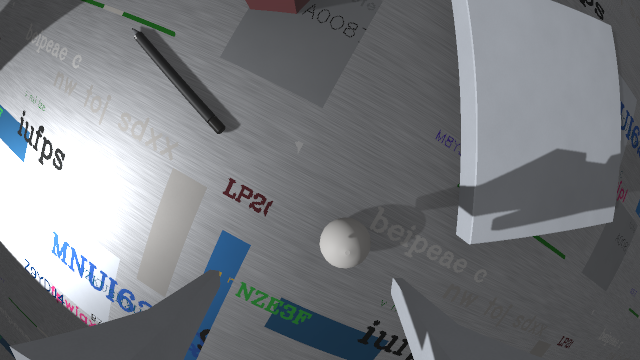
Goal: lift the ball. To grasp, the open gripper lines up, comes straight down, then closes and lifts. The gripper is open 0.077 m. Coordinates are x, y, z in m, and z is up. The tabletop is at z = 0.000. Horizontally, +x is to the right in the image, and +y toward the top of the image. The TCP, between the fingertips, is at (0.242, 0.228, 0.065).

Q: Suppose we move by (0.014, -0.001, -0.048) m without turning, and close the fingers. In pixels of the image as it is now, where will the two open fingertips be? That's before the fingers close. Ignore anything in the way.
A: (266, 243) and (395, 247)

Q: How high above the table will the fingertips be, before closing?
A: 0.018 m

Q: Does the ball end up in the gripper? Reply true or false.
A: true

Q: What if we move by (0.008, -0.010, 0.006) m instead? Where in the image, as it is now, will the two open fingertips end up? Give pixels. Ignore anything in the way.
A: (236, 304) and (410, 308)

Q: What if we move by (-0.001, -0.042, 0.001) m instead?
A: (229, 349) and (382, 356)

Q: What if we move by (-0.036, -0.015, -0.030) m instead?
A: (180, 272) and (311, 284)

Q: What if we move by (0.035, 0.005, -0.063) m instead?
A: (303, 226) and (420, 228)

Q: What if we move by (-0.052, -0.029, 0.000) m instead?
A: (138, 314) and (277, 336)

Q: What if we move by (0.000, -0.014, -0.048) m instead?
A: (246, 261) and (372, 267)

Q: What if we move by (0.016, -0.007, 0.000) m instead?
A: (256, 292) and (423, 295)
